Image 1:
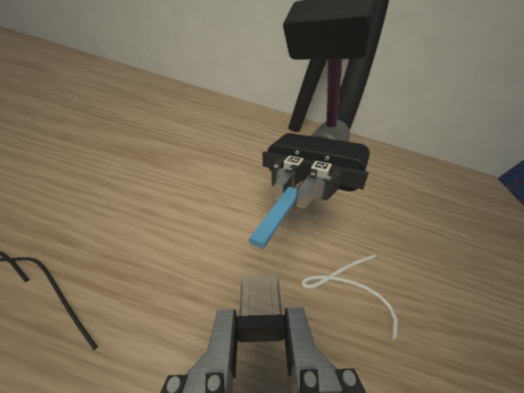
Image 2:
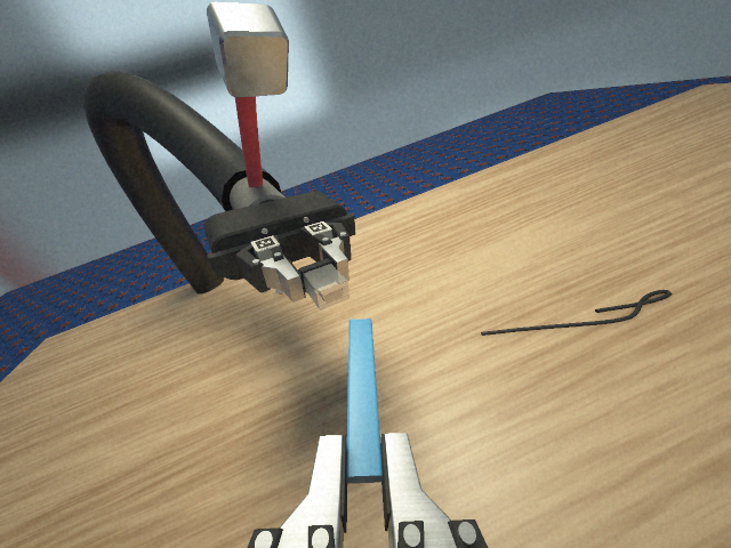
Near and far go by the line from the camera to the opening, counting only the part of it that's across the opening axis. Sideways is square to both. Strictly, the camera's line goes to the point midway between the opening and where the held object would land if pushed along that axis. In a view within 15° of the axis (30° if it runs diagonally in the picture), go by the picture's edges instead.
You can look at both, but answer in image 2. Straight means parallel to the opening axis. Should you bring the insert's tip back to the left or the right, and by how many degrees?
The left, 27°

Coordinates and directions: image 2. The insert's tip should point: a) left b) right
a

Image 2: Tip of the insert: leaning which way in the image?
Right

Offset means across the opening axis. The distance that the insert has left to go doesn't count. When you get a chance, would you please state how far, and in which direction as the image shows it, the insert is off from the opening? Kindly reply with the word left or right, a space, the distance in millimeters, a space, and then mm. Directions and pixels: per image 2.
right 1.7 mm

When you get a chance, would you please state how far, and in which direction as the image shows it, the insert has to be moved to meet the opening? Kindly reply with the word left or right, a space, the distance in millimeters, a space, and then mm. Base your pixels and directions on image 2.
left 1.7 mm

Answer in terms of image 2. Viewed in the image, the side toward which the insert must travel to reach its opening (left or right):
Left
